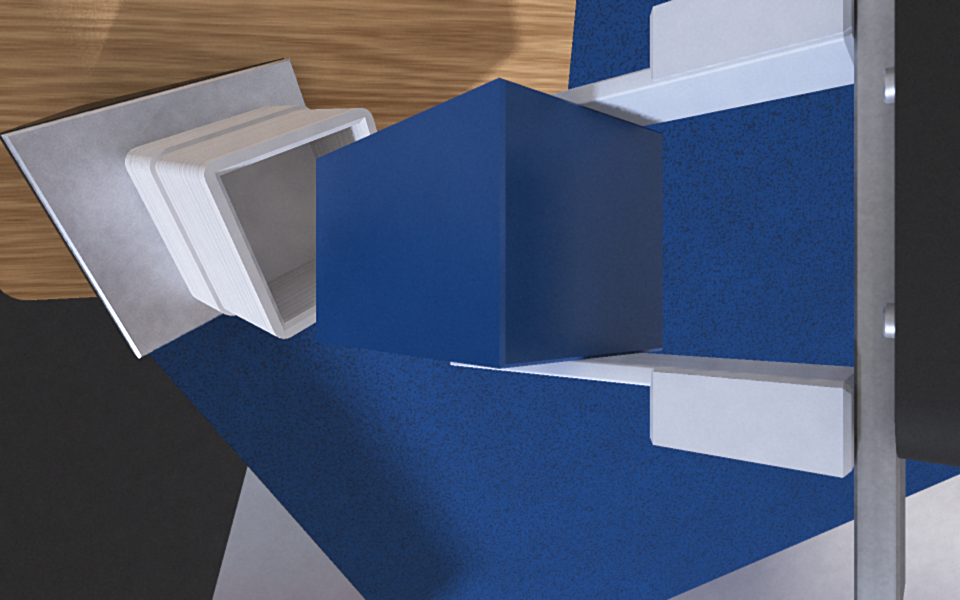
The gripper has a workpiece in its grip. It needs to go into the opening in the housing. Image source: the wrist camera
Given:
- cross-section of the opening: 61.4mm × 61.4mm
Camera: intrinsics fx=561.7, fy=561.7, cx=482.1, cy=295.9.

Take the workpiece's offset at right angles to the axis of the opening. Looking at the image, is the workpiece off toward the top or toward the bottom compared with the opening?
It's off toward the bottom of the image.
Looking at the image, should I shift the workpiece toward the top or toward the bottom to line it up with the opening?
Shift it toward the top of the image.
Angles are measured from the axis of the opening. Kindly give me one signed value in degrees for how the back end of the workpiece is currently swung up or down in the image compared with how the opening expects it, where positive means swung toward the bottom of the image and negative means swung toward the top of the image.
-10.8°
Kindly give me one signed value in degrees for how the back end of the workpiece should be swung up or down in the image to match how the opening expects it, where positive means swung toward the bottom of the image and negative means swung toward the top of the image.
+10.8°
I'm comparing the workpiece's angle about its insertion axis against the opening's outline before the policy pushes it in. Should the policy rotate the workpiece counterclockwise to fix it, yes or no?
Yes.
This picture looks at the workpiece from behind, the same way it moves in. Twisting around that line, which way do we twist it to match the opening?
Counterclockwise.
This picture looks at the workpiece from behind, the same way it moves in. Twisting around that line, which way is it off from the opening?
Clockwise.
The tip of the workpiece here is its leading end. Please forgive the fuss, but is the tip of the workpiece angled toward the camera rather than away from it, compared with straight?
No
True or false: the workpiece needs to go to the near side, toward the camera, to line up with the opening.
False
